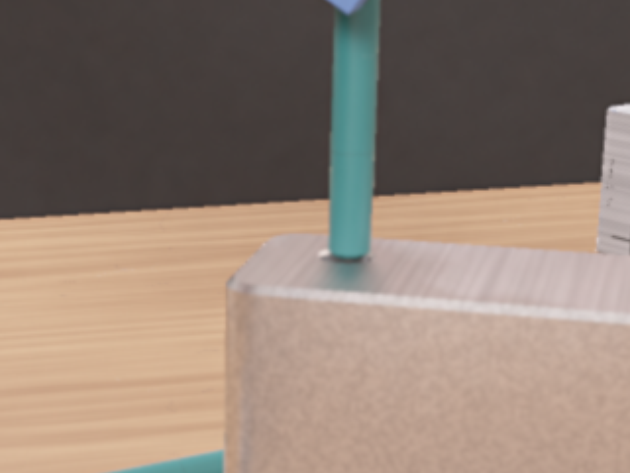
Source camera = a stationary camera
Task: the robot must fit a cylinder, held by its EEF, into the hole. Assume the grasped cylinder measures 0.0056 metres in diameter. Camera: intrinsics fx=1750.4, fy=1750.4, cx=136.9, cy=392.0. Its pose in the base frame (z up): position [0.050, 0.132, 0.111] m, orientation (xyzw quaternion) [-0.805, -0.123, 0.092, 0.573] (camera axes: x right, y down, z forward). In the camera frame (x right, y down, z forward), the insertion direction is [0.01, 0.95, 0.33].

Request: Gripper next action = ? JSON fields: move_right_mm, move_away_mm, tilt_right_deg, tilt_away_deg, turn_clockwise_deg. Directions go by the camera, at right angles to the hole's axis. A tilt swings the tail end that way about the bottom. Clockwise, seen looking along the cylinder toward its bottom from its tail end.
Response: {"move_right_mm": -0.4, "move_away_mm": 0.1, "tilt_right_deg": 0, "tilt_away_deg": 0, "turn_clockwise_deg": 0}
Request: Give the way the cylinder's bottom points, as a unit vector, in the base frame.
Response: [0.00, 0.00, -1.00]
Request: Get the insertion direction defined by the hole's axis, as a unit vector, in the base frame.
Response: [0.00, 0.00, -1.00]
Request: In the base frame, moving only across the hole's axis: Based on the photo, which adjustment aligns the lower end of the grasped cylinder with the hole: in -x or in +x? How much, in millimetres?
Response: 0 mm
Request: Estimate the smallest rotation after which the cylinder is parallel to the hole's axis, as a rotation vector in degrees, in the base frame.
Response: [0, 0, 0]
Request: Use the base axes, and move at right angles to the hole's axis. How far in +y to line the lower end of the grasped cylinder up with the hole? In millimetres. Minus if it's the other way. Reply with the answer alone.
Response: 0
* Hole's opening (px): [346, 255]
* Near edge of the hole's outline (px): [345, 262]
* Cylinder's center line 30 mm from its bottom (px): [356, 24]
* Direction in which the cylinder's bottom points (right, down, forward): [0.01, 0.95, 0.32]
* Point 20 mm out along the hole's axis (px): [351, 104]
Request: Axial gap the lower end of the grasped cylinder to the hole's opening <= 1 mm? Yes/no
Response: Yes
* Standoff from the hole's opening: 0 mm
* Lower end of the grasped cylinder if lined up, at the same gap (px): [346, 254]
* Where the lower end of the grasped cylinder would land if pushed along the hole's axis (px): [349, 256]
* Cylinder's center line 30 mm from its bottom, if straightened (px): [356, 24]
